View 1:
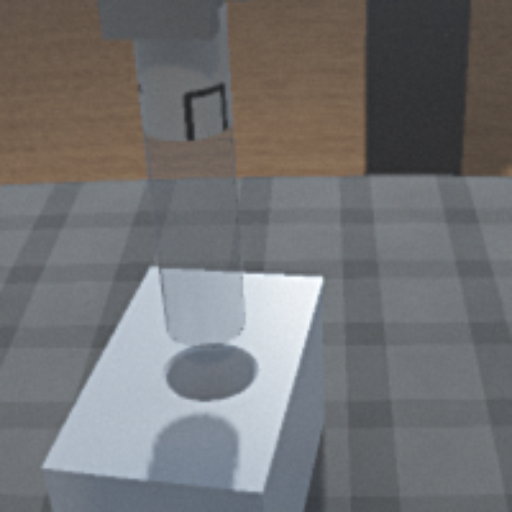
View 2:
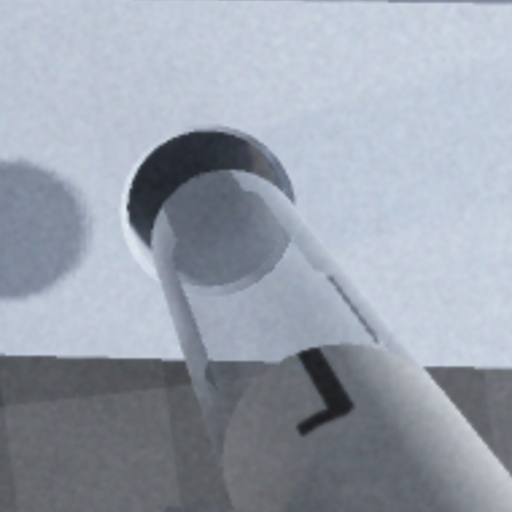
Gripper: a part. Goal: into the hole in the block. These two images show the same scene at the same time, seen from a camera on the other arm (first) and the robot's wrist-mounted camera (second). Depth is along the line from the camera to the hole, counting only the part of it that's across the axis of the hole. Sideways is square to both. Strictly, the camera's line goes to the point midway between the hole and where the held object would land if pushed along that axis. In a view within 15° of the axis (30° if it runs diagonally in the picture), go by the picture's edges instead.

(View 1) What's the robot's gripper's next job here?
It's lined up and straight, so push it straight in.
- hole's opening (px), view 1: [210, 371]
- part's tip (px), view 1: [206, 326]
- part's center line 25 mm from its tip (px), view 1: [197, 240]
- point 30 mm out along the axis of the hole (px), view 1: [201, 272]
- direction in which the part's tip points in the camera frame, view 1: [0.02, 0.81, 0.59]
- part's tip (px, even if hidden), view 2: [226, 242]
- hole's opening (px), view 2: [207, 211]
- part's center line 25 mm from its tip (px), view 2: [266, 317]
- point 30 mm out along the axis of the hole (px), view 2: [252, 288]
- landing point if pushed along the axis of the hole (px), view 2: [207, 210]
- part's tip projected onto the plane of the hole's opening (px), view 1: [210, 371]
